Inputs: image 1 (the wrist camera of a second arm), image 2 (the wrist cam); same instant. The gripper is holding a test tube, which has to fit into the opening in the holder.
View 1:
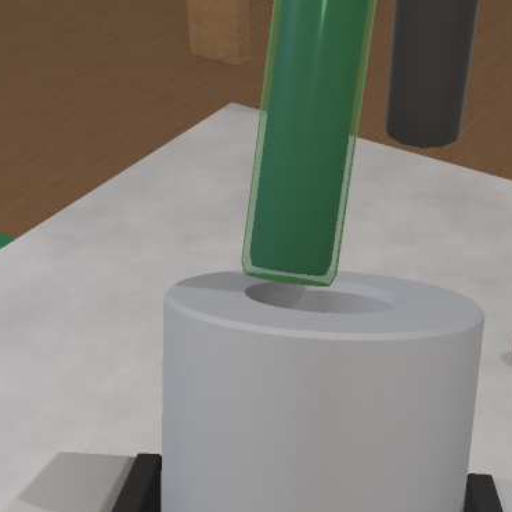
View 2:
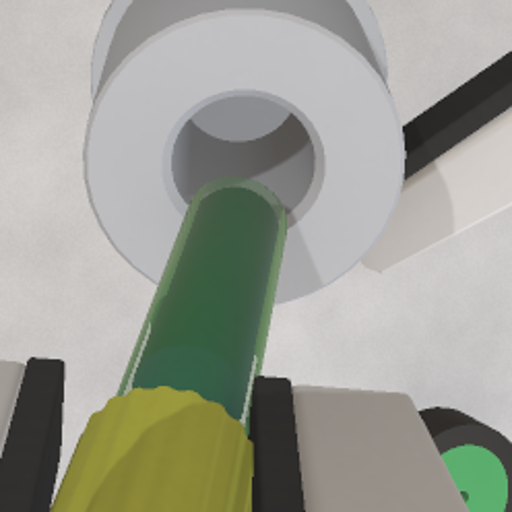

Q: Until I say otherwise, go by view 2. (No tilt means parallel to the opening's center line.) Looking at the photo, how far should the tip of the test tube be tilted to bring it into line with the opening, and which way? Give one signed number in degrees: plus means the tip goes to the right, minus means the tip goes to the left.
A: -7.4°

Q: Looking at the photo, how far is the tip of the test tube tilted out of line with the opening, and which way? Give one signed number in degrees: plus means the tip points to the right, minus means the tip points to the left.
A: 7.4°

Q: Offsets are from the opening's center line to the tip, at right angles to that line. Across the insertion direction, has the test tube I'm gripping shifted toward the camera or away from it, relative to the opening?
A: It has shifted away from the camera.

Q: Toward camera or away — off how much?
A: 4 mm away from the camera.

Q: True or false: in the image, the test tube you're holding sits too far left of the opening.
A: True

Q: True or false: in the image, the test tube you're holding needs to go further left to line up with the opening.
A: False
